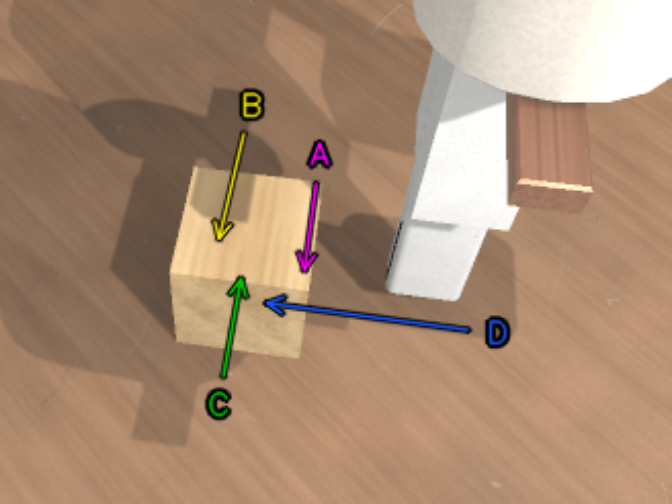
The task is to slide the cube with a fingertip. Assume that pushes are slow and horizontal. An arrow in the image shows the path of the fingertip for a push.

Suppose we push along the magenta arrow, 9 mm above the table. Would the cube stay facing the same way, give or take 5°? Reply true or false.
false
